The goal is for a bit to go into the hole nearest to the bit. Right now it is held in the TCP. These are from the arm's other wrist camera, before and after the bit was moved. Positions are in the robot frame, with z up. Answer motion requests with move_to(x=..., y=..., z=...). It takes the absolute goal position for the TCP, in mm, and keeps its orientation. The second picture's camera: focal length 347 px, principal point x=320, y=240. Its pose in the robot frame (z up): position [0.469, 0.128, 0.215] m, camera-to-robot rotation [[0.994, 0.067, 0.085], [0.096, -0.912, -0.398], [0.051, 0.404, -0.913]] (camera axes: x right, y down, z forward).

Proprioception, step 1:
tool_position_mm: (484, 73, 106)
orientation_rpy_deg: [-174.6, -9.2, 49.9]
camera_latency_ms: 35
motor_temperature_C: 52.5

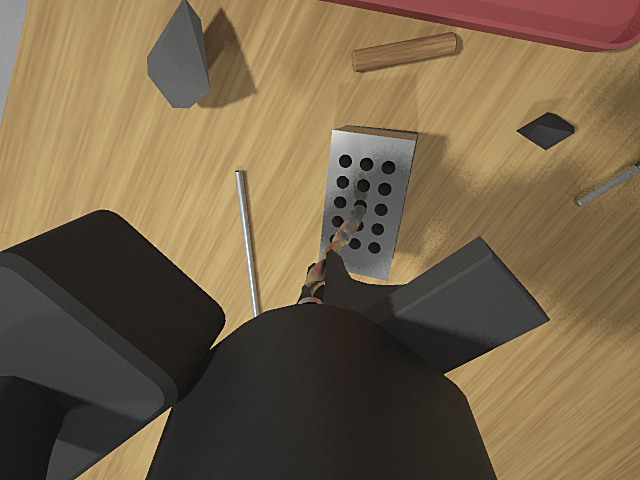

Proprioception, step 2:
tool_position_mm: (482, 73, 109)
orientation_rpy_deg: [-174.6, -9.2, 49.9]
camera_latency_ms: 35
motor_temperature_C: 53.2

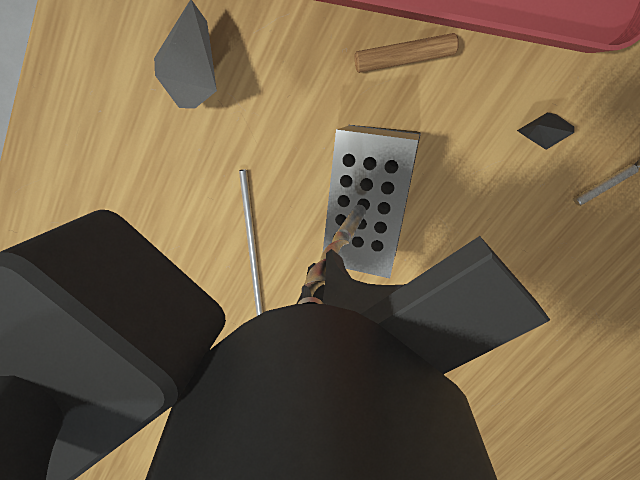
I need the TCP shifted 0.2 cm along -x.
move_to(x=480, y=73, z=109)
